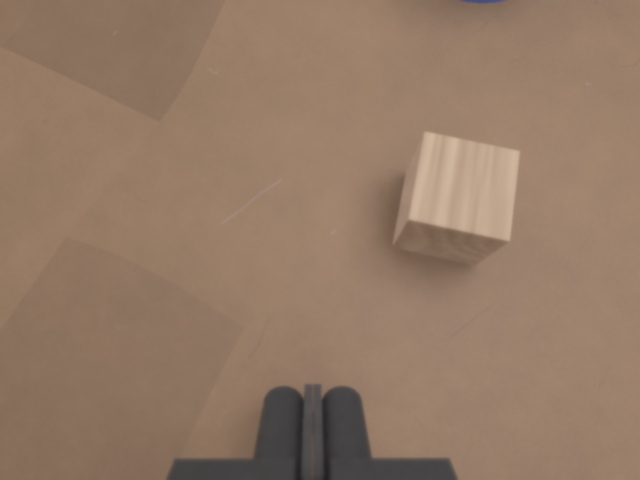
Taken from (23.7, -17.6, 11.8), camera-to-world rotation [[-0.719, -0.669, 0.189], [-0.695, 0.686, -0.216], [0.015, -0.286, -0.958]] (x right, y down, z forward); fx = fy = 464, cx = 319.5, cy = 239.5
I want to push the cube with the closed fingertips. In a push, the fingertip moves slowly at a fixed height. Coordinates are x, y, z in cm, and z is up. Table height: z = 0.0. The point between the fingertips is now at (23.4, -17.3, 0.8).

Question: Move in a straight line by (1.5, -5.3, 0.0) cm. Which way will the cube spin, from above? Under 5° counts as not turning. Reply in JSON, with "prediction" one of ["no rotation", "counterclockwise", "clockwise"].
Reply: {"prediction": "clockwise"}
